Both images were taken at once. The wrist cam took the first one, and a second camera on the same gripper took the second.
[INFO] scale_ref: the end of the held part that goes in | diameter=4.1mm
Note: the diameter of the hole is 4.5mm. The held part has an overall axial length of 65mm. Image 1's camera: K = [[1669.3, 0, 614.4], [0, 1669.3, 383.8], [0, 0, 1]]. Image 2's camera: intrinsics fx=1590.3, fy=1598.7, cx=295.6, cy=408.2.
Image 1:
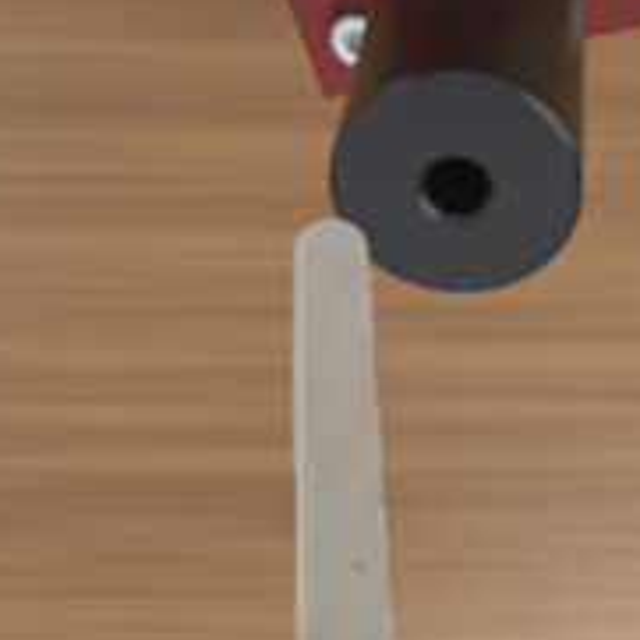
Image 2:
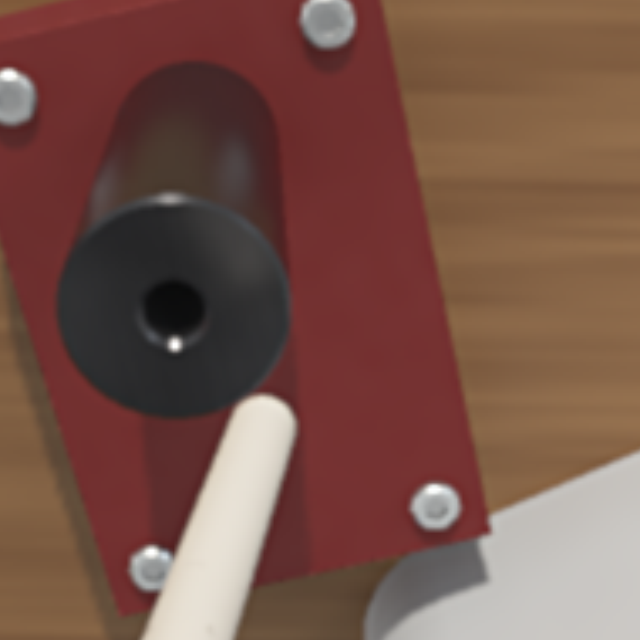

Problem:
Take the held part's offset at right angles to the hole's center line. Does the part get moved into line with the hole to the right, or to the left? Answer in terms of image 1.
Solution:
right
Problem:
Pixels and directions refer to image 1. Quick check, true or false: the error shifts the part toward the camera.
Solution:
True
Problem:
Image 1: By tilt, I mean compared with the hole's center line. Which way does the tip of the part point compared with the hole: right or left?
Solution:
Left
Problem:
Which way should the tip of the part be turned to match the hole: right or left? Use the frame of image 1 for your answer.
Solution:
Right
